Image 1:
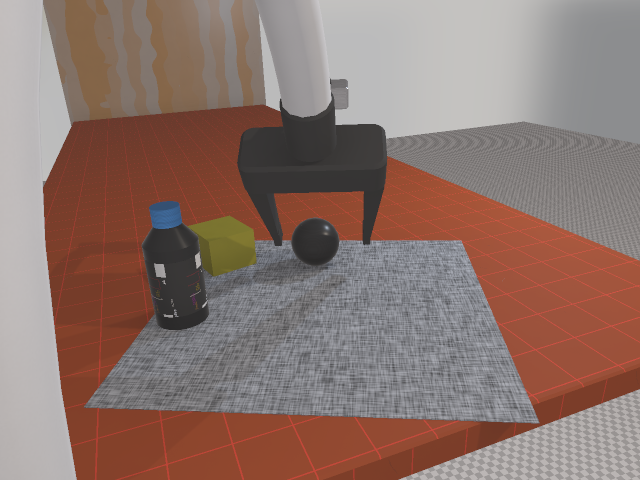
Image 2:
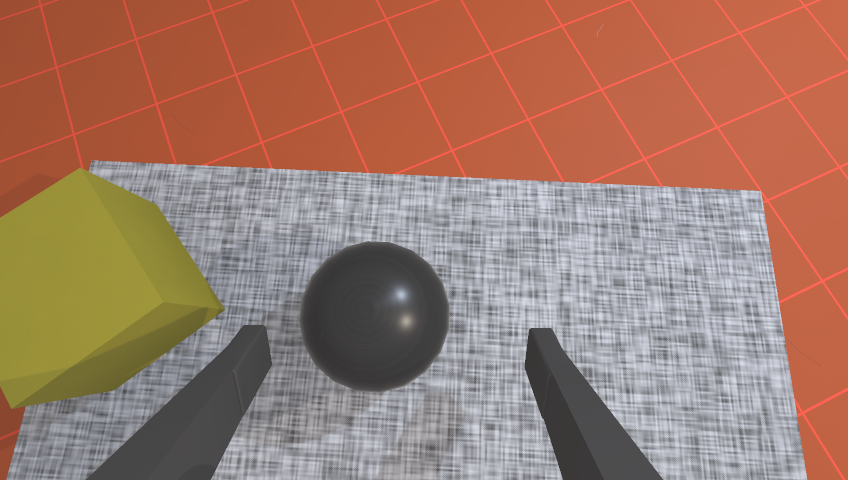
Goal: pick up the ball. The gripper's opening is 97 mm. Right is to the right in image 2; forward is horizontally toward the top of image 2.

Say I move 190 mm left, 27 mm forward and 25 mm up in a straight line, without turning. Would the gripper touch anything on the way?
Yes.
